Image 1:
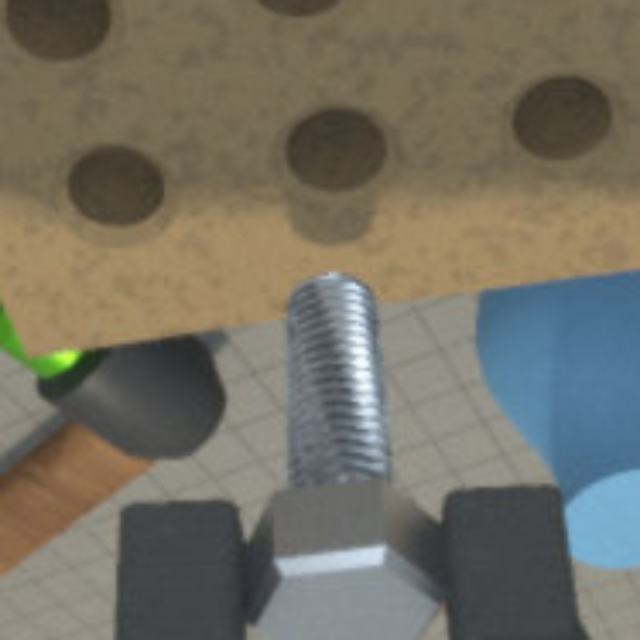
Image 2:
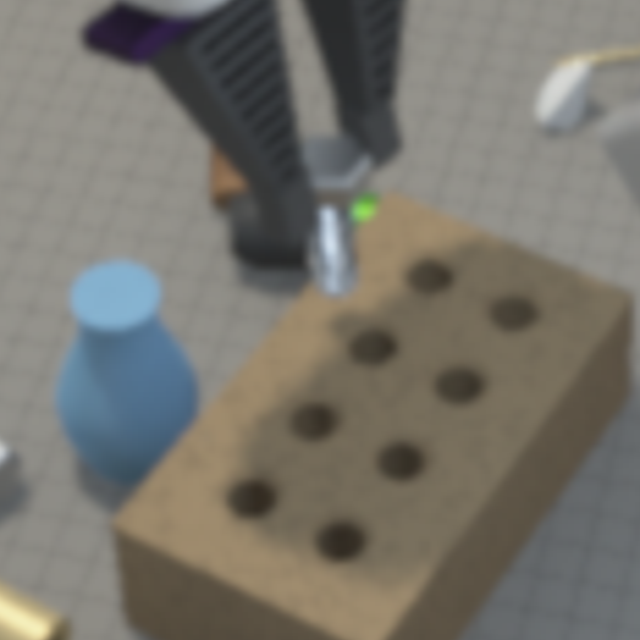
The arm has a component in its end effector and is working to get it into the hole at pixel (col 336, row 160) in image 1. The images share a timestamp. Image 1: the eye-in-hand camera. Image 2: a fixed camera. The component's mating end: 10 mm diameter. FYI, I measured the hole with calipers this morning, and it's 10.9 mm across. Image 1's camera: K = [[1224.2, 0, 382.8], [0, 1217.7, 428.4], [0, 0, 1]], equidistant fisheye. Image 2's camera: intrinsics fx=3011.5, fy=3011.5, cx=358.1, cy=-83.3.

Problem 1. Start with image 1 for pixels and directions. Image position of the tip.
[332, 306]
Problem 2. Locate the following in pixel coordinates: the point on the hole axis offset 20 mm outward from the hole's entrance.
[342, 279]
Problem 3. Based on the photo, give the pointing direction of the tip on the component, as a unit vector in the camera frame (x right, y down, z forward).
[-0.06, -0.73, 0.68]
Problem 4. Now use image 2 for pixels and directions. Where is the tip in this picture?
[336, 282]
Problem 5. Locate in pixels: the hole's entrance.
[372, 342]
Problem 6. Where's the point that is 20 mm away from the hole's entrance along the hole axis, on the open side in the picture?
[369, 280]
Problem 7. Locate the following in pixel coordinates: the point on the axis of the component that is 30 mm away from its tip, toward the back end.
[331, 187]
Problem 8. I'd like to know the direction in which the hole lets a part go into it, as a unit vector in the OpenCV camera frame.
[0.03, 0.76, 0.65]
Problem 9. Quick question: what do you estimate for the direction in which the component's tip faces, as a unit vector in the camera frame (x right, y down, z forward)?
[0.03, 0.76, 0.65]
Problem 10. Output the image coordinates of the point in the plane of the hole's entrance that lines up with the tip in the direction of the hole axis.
[337, 316]
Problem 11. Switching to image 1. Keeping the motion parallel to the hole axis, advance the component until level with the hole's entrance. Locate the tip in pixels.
[329, 240]
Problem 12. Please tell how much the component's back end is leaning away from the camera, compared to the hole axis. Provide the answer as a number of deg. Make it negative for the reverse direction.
0
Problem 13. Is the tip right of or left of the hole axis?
left
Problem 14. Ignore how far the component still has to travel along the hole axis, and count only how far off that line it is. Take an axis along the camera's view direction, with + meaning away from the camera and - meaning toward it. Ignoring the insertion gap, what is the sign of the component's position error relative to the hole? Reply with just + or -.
+
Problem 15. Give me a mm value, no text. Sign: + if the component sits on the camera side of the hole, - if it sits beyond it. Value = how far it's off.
-10.9
